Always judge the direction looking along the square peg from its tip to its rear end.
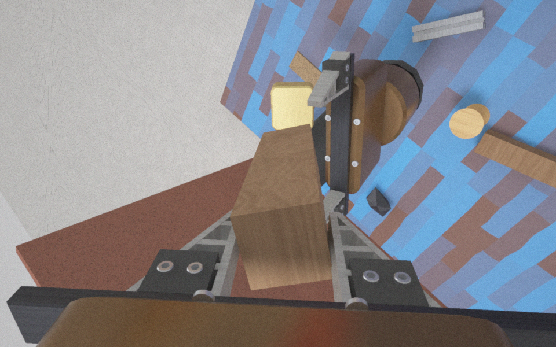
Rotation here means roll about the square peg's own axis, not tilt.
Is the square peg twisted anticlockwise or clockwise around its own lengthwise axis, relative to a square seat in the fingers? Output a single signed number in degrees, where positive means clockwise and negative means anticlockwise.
+13
